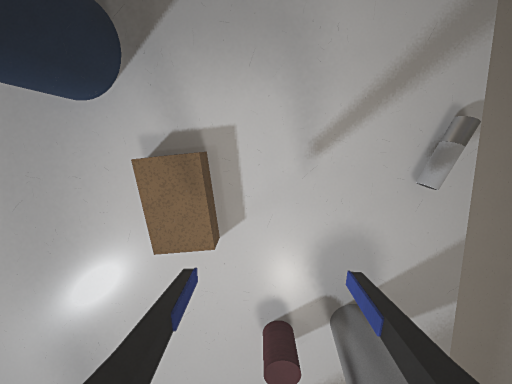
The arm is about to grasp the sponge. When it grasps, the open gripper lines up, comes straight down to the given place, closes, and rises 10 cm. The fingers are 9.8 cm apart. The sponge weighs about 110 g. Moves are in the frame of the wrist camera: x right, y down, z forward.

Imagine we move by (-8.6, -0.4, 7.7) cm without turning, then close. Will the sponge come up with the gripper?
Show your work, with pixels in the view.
Open fingertips: (136, 240) and (230, 242)
Their height above the table: 0.9 cm
Way in: clear.
The fingers overlap it by 1.7 cm from their tips.
Width at the pads: 5.9 cm
Once gripped, the pads press on it head-on.
Weight: about 110 g
Center of mass: (180, 202), 4.4 cm horizontally from the middle of where it's gripped
The pads can hold that.
Answer: Yes

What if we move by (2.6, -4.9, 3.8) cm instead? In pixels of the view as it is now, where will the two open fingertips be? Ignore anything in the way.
(240, 198) and (356, 200)

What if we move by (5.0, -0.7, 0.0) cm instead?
(272, 263) and (421, 266)

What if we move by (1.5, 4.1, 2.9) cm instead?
(226, 311) and (348, 313)

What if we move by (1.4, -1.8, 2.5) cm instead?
(225, 239) and (350, 241)
